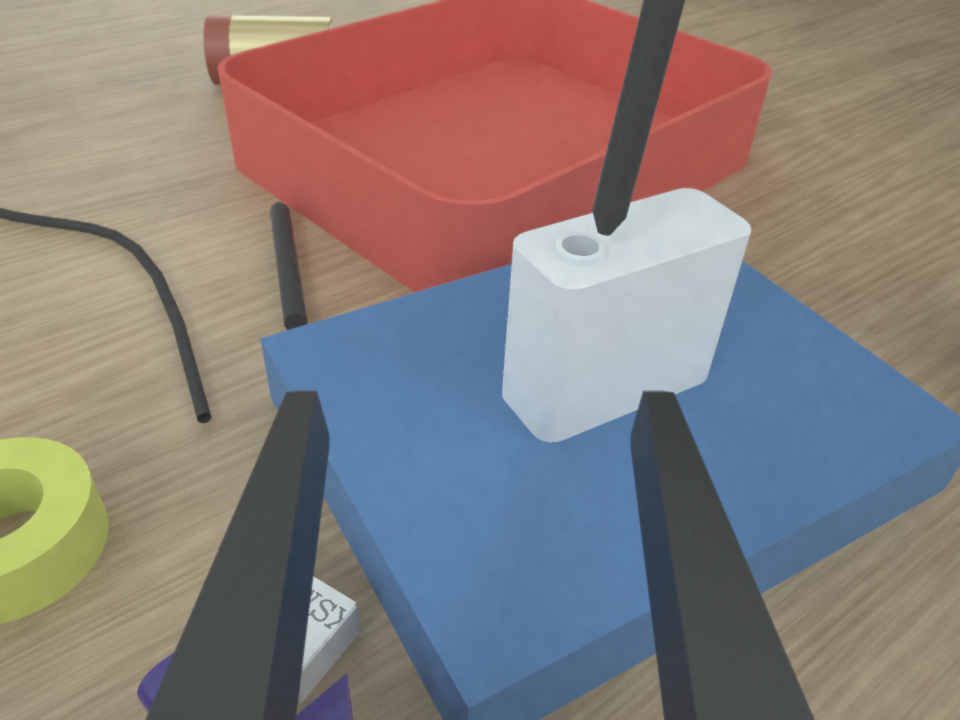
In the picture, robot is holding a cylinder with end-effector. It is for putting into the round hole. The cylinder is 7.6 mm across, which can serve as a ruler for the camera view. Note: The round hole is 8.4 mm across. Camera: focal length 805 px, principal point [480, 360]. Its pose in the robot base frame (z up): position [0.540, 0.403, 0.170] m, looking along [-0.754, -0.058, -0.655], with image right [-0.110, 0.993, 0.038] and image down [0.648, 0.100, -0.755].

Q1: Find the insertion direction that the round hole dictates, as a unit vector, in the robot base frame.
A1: [0.00, 0.00, -1.00]

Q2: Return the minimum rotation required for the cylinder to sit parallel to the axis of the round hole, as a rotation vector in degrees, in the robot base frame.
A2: [6, 9, 0]

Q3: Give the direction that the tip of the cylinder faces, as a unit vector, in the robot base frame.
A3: [0.15, -0.10, -0.98]

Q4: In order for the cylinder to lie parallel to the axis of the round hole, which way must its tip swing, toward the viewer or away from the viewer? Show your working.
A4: If it were straight, the cylinder would be seen about 59° from end-on
It's seen about 68° from end-on
Its top leans 68 - 59 = 9° away from the viewer, so its tip points toward the viewer
Answer: Away

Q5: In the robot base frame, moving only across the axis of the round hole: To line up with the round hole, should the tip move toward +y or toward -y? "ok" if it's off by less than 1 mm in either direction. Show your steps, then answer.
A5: Move to the right ≈ -4.7 mm, along [0.08, 1.00, 0.00]
Move away from the viewer ≈ -0.4 mm, along [-1.00, 0.08, 0.00]
y: -4.7 × 1.0 + -0.4 × 0.08 = -4.7 mm
Answer: -y

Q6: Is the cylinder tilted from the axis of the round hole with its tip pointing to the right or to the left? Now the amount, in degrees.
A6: 5° left

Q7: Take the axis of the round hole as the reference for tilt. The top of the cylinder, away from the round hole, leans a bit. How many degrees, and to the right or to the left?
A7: 5° to the right

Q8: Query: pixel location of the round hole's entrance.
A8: [580, 245]

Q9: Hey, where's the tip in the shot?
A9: [604, 232]

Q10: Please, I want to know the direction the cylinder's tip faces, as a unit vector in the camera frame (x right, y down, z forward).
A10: [-0.15, 0.83, 0.53]

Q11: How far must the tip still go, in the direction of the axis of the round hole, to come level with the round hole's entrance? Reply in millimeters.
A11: 3.8 mm

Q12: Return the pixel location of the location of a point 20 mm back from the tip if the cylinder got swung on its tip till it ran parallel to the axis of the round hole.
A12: [618, 148]

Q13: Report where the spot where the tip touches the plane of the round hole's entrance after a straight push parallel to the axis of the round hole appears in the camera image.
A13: [601, 247]

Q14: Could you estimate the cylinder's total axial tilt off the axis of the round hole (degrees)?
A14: 11
